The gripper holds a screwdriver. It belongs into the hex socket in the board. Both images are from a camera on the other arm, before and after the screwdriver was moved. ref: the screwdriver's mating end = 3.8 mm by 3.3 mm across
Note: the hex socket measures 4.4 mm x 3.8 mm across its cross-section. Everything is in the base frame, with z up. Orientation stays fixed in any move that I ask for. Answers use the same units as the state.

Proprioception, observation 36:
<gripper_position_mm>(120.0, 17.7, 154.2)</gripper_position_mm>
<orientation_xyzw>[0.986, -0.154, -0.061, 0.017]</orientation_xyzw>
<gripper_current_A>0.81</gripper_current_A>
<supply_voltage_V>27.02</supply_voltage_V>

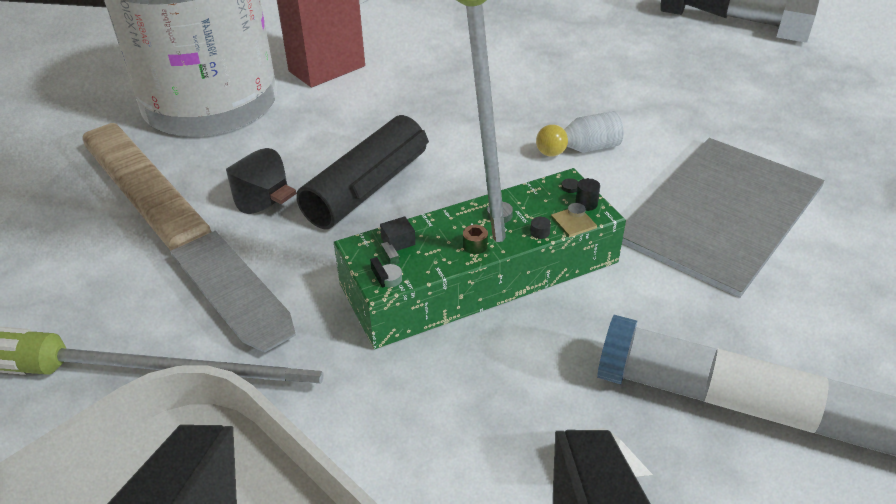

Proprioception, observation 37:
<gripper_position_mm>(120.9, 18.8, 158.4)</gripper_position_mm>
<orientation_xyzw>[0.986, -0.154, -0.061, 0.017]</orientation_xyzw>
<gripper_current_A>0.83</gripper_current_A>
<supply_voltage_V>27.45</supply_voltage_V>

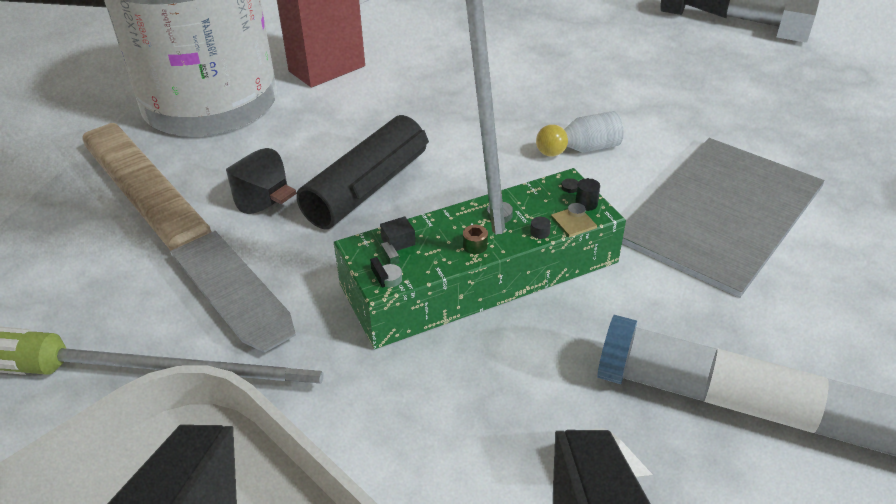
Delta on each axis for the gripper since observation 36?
(0.9, 1.1, 4.2)
